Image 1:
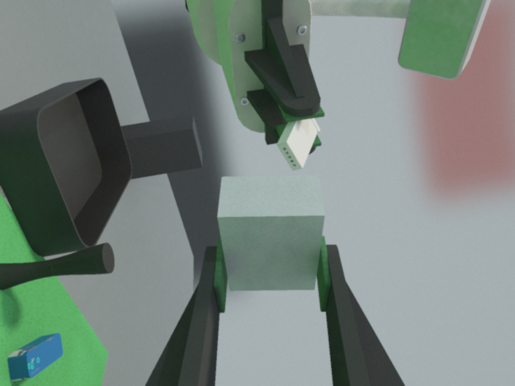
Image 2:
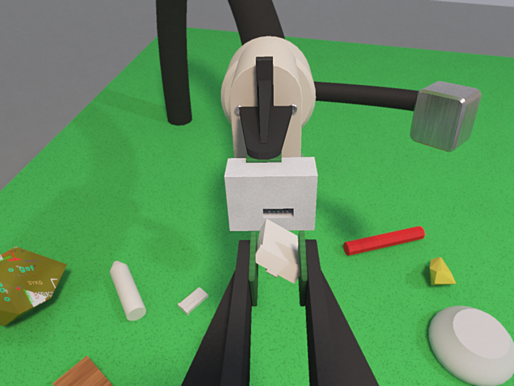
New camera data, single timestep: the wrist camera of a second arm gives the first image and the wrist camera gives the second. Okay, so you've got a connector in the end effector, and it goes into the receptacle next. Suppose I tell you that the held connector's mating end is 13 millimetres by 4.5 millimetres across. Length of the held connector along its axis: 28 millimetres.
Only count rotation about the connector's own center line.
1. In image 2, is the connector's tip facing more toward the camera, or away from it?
away
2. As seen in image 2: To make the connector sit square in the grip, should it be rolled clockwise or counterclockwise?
counterclockwise
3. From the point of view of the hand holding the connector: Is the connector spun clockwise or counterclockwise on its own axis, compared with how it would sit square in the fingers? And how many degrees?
clockwise, 31°
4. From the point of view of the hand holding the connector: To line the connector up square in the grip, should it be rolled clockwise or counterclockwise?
counterclockwise
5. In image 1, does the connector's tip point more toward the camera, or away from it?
toward
